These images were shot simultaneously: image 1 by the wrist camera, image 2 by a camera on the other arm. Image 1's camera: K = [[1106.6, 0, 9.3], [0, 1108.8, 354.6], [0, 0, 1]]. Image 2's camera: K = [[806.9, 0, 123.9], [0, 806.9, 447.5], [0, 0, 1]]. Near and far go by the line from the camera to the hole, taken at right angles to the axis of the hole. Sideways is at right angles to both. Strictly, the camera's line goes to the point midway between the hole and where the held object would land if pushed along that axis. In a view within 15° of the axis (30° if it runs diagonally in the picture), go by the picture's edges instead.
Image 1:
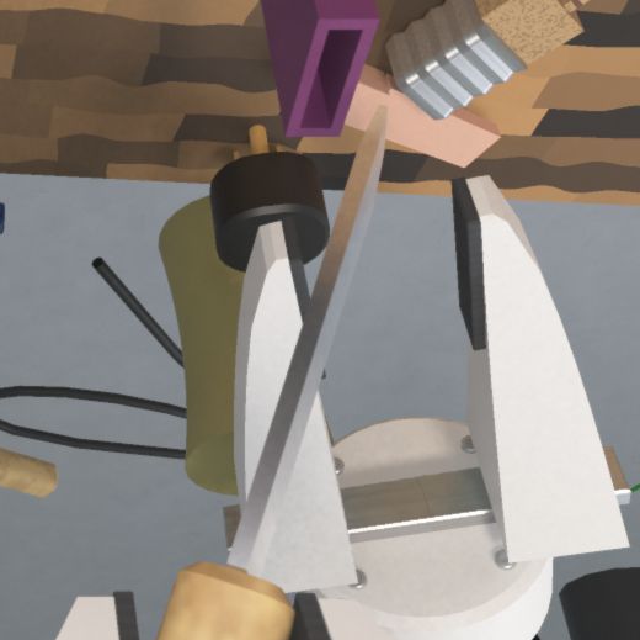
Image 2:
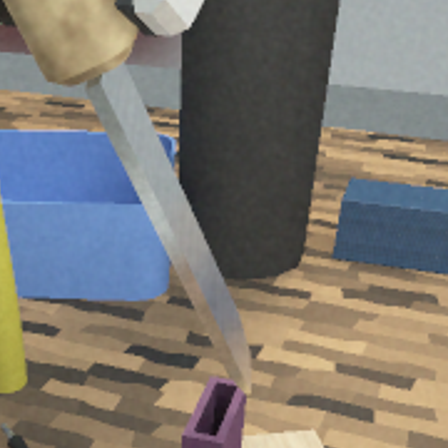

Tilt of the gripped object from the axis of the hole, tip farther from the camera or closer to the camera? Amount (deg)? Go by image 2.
13° farther
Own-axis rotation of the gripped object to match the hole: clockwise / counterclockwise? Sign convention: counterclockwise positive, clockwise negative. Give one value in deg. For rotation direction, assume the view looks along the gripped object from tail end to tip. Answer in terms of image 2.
-13
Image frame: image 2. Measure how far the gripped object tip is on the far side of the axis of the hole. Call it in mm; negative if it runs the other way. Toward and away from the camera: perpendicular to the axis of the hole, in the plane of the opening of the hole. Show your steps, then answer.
Image 2: tip at [247, 373], hole at [216, 408]
Image 1: tip at [381, 129], hole at [329, 81]
Let g be the gap along the axis, d the offset away from image 2's camera, and s the offset to the right in image 2
s ≈ 5.6 mm
In image 2 it looks 7.2 mm out along the axis: 0.82 g + 0.58 d - 0.01 s = 7.2
In image 1 it looks 8.2 mm out along the axis: 0.7 g - 0.7 d + 0.14 s = 8.2
Solving: g = 9.6 mm, d = -1.0 mm
Answer: -1.0
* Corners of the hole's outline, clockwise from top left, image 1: [328, 29], [363, 29], [330, 128], [299, 128]
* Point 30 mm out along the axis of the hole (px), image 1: [365, 244]
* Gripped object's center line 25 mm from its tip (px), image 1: [332, 288]
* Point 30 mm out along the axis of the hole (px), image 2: [226, 273]
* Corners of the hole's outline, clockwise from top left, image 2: [216, 382], [237, 385], [216, 436], [193, 431]
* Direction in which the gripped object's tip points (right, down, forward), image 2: [0.42, 0.62, 0.66]
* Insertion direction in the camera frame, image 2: [0.01, 0.78, 0.62]
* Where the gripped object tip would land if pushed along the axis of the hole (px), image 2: [243, 412]
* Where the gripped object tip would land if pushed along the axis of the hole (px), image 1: [369, 80]
